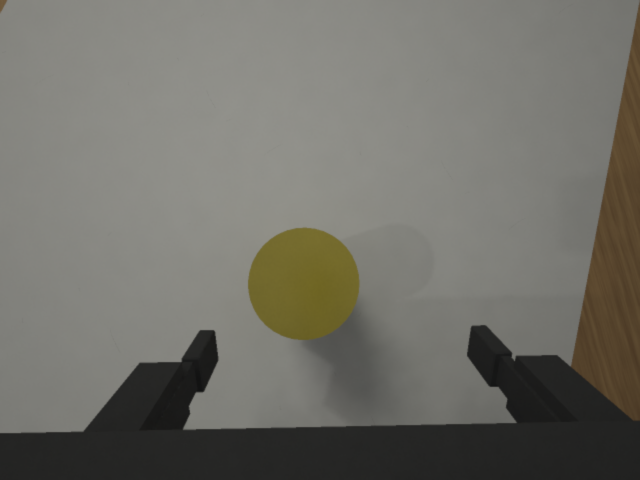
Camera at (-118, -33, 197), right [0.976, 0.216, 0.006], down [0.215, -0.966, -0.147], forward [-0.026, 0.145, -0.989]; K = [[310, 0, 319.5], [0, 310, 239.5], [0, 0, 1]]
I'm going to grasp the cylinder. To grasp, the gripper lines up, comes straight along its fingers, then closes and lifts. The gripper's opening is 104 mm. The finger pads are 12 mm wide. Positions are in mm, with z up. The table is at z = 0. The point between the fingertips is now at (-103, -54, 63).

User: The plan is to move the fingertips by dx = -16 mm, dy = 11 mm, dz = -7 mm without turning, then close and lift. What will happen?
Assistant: It's held firmly, and lifts cleanly.
